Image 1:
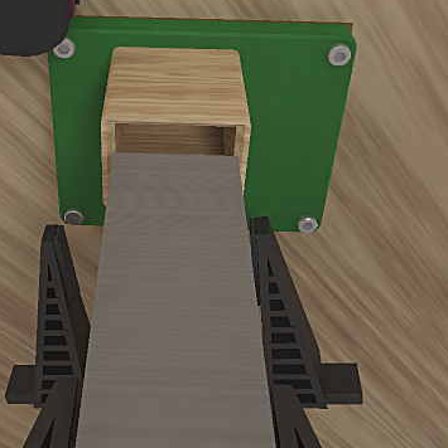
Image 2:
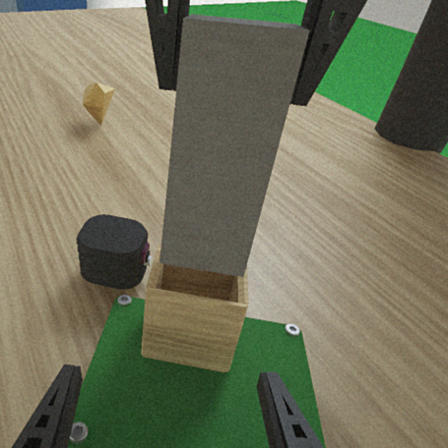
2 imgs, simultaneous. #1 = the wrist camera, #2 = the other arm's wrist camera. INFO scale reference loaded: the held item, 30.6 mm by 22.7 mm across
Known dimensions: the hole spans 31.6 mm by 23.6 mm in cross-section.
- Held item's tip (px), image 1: (173, 190)
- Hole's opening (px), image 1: (174, 165)
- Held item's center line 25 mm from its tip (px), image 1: (173, 260)
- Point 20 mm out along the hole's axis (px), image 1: (173, 215)
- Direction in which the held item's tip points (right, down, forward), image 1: [0.03, -0.55, 0.83]
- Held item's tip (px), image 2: (203, 251)
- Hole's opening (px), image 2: (199, 272)
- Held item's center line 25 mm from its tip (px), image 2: (213, 194)
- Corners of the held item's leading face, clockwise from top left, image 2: (168, 230), (242, 241), (243, 277), (159, 263)
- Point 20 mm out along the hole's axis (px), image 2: (206, 231)
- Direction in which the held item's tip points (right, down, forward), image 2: [-0.07, 0.83, 0.55]
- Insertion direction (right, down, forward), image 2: [-0.07, 0.83, 0.55]
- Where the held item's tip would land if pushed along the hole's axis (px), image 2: (199, 272)
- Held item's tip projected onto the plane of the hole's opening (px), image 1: (174, 165)
